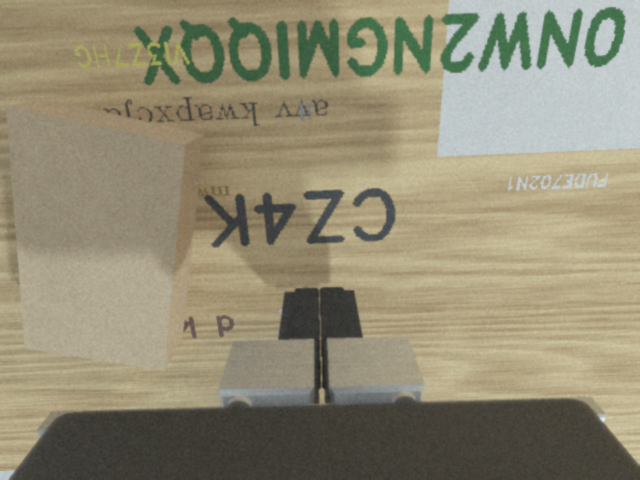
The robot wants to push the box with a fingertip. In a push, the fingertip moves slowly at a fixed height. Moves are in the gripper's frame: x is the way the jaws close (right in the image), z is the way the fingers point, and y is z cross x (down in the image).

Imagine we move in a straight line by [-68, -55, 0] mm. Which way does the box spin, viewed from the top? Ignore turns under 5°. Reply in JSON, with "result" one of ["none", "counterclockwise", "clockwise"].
{"result": "counterclockwise"}
